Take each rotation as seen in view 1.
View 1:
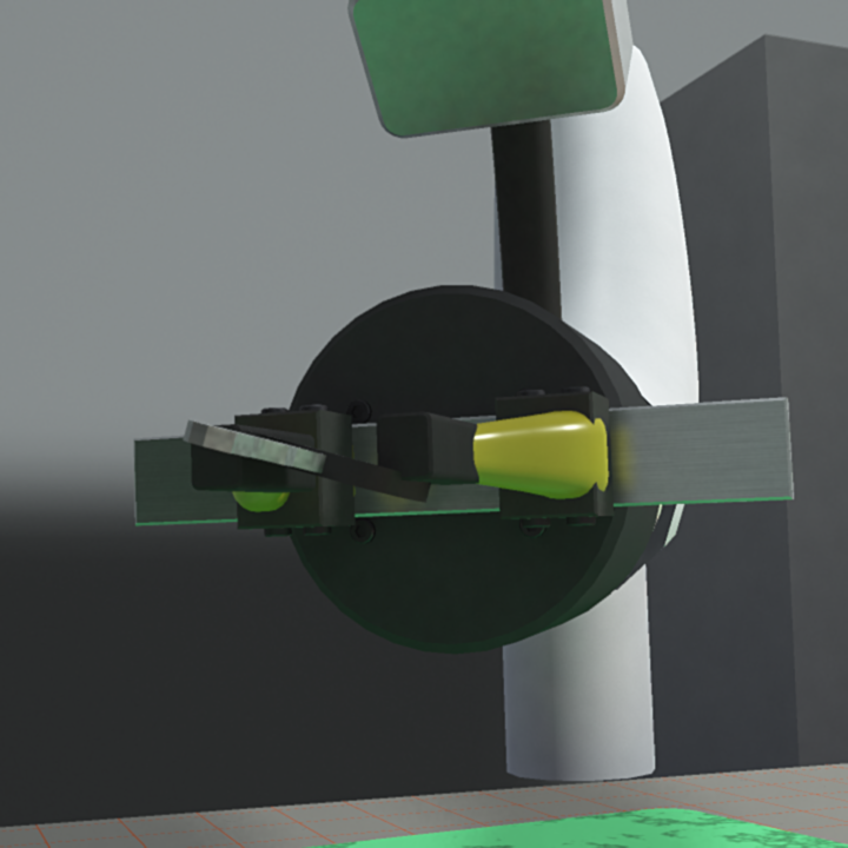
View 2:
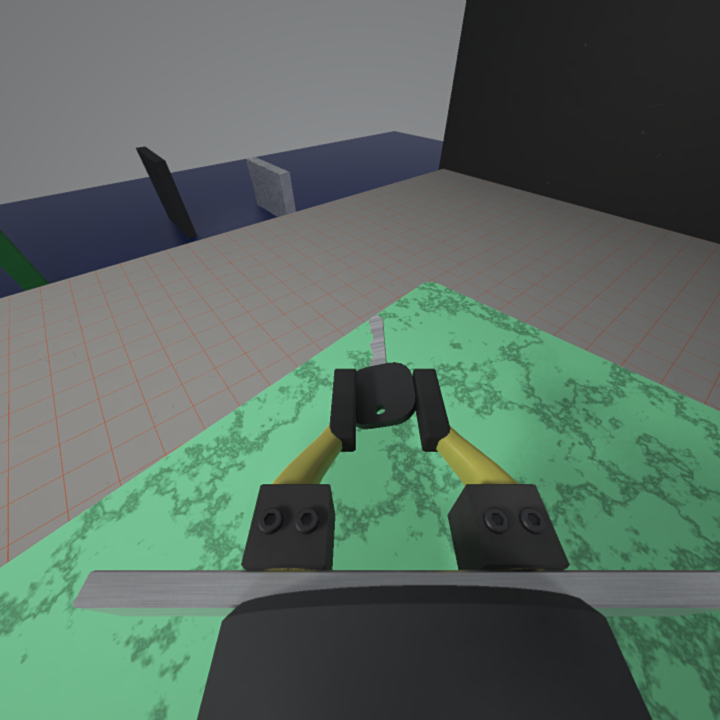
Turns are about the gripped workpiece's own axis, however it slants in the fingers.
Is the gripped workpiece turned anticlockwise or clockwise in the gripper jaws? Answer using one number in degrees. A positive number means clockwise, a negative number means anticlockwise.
17
